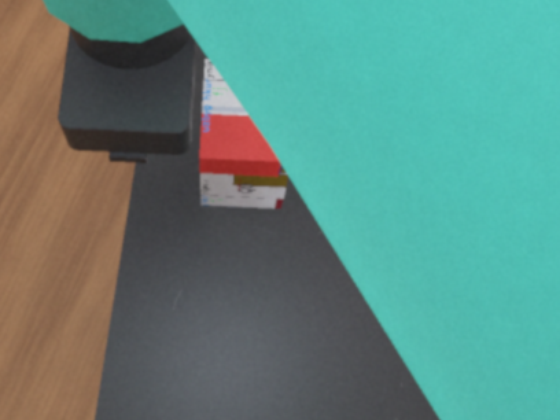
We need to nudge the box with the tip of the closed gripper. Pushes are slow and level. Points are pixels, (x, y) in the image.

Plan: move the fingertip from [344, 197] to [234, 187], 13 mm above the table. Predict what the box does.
It slides, and turns clockwise by about 25° (seen from above).
